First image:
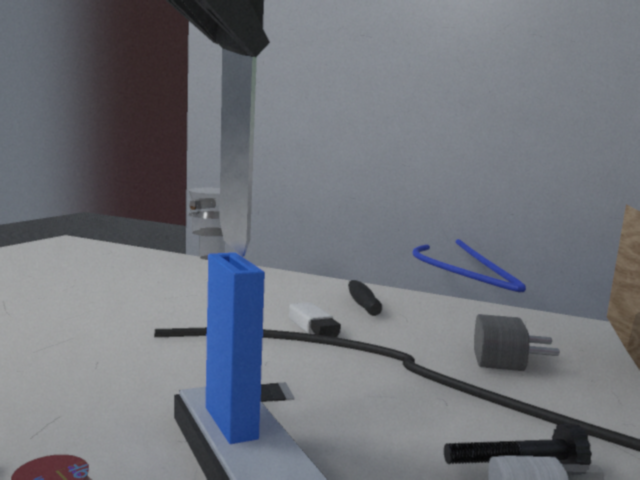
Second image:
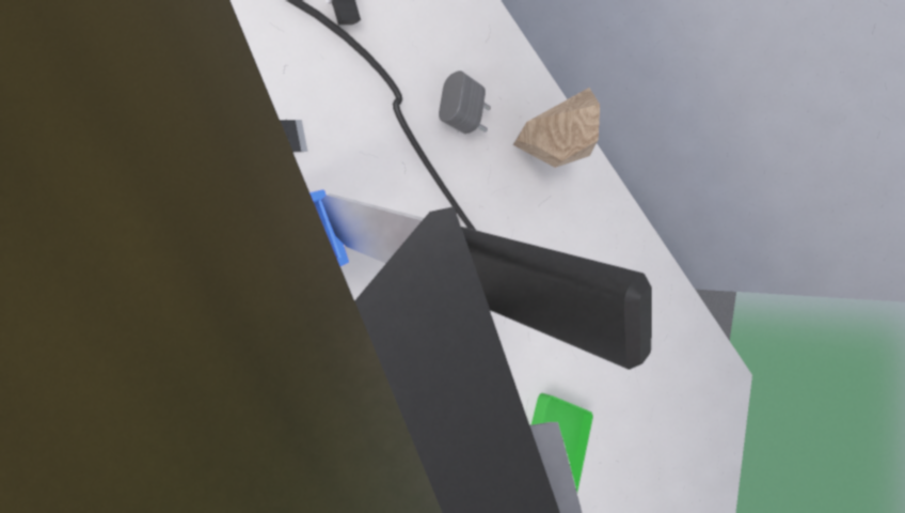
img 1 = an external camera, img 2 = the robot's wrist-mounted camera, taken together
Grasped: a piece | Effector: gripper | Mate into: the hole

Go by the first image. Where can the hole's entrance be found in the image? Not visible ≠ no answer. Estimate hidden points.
(235, 262)
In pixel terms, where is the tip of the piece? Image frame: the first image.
(233, 248)
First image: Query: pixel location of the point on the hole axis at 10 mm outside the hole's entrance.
(235, 235)
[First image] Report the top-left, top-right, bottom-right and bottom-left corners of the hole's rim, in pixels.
(220, 255), (229, 254), (251, 269), (241, 270)
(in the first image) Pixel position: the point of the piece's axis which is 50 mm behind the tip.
(237, 119)
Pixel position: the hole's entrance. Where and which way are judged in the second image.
(325, 230)
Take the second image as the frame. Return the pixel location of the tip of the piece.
(328, 217)
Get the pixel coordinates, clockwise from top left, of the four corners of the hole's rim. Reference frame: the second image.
(311, 203), (319, 200), (339, 257), (332, 260)
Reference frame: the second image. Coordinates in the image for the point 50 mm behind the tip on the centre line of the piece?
(400, 242)
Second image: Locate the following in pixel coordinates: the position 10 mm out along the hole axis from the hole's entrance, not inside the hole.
(337, 230)
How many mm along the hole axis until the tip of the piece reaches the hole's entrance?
4 mm
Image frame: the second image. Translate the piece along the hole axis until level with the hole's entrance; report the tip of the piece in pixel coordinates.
(324, 218)
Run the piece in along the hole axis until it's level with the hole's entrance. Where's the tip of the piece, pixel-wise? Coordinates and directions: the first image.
(233, 258)
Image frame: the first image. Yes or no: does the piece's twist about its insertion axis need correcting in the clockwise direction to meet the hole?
Yes
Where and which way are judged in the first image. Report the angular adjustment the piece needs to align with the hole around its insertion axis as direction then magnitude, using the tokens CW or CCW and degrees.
CW 8
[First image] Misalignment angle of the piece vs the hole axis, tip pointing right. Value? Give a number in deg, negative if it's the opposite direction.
0
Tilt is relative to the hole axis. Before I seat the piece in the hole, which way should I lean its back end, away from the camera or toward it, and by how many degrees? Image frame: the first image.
Away from the camera, by 12 degrees.
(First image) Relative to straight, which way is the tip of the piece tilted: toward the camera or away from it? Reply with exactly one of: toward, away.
away
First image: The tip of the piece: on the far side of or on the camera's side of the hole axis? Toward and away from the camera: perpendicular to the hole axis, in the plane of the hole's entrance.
Far side
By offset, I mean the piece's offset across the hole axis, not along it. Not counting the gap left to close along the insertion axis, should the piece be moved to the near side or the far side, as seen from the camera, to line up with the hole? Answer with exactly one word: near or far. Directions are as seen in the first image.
near
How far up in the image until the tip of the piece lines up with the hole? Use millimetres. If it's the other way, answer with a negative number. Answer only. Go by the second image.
-5
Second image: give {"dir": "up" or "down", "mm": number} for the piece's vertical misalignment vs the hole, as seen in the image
{"dir": "up", "mm": 5}
